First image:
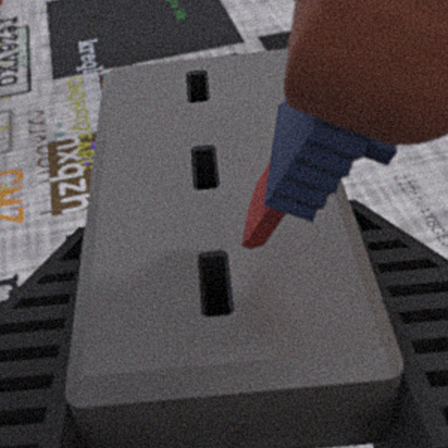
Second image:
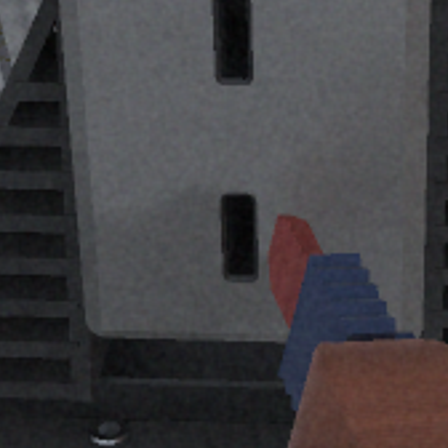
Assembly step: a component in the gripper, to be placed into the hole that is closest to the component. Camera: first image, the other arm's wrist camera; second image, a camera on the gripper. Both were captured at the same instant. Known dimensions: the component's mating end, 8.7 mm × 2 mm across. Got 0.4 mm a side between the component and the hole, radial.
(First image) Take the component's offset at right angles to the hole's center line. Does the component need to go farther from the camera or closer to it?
Closer to the camera, by 3.3 mm.
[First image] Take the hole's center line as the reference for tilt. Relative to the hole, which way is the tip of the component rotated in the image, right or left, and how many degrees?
Left, 22 degrees
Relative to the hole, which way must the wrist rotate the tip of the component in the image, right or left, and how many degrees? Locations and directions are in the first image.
Right, 22 degrees
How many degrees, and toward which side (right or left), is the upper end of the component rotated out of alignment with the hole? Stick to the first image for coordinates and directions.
22° to the right
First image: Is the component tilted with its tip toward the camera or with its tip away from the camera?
It's tilted 11° with its tip away from the camera.
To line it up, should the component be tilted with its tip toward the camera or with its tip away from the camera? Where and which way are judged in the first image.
Tilt it 11° with its tip toward the camera.
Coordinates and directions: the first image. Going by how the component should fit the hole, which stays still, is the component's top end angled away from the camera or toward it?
The top end is angled 11 degrees toward the camera.
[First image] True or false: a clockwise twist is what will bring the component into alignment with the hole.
False
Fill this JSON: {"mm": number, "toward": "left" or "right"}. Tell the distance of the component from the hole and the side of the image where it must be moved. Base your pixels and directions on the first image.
{"mm": 4.5, "toward": "left"}
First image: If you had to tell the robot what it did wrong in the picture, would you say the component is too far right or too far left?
I'd say it's too far right.
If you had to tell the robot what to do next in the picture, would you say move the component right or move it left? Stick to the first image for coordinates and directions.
I'd say move it left.
